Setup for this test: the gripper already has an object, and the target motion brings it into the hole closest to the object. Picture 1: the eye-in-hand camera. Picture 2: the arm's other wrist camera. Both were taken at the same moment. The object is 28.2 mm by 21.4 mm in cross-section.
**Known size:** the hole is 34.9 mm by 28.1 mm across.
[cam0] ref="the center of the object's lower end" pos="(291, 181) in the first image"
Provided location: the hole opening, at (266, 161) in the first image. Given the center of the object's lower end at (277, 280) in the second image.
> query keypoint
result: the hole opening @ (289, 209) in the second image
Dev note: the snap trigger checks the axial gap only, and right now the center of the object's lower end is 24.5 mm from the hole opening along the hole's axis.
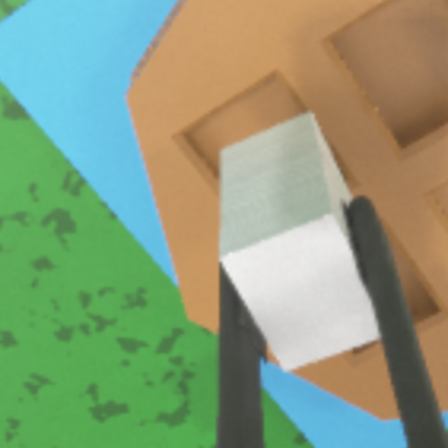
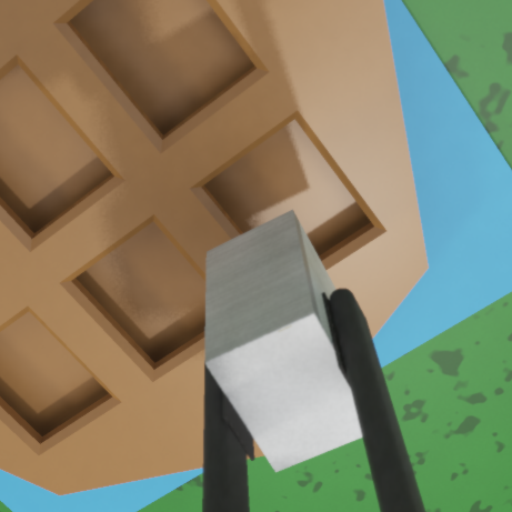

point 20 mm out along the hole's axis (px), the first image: (270, 198)
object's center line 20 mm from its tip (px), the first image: (297, 225)
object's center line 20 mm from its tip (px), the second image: (283, 324)
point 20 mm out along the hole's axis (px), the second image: (295, 244)
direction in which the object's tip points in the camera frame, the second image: [0.04, -0.48, 0.88]
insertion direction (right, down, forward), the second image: [0.05, -0.47, 0.88]
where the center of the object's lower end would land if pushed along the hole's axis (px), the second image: (271, 235)
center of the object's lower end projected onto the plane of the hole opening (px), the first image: (284, 137)

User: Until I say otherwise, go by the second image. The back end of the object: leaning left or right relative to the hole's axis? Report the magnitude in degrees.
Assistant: 0 degrees

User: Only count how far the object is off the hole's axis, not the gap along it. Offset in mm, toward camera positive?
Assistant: -6.2 mm

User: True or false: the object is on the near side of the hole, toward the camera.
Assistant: False

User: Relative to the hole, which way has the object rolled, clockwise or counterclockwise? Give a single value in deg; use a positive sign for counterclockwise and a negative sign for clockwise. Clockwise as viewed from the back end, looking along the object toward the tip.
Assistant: -9

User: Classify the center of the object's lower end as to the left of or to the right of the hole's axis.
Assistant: left
